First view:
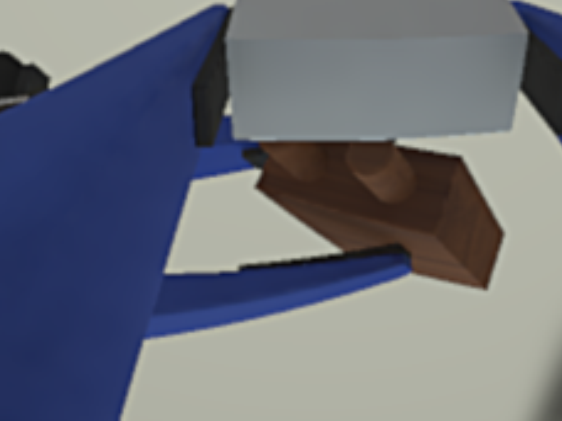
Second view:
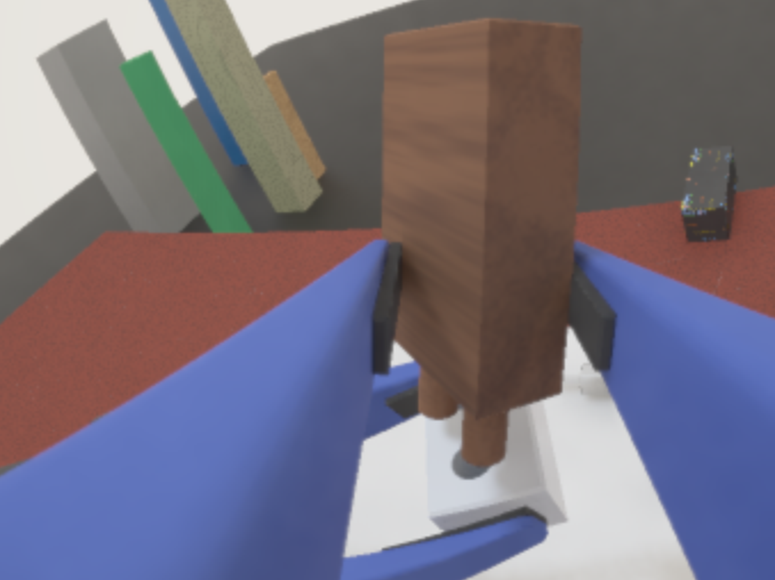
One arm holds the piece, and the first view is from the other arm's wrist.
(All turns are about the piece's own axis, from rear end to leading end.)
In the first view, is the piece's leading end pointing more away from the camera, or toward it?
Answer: toward

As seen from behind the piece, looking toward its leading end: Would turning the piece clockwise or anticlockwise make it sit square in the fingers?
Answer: clockwise
